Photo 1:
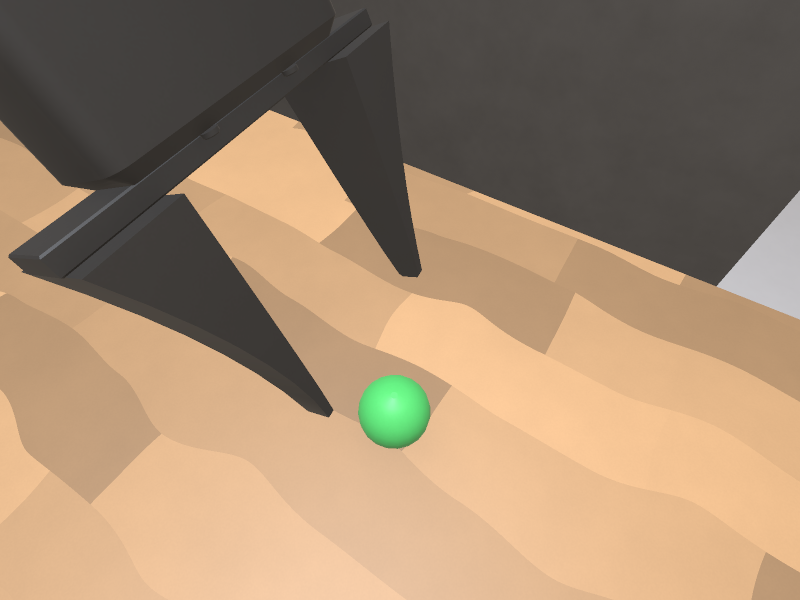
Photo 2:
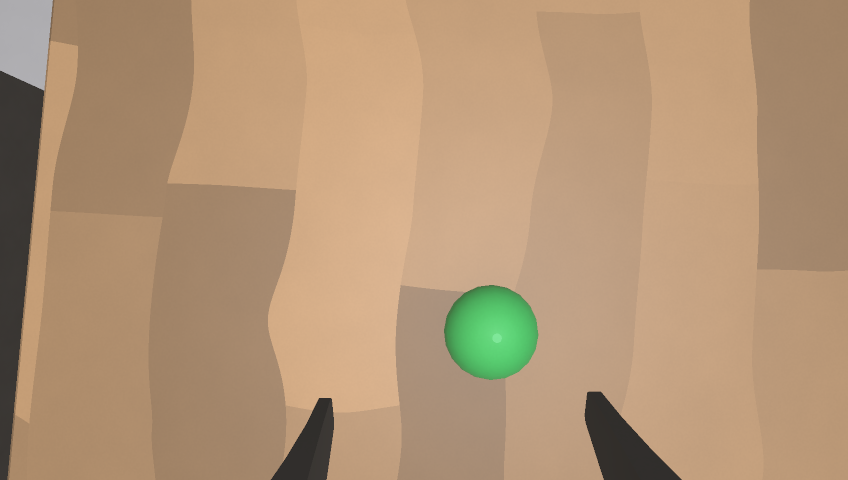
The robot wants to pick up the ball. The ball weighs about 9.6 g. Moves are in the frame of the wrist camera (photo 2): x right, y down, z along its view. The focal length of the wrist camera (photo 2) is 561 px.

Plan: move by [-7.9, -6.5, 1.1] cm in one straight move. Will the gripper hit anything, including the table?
No
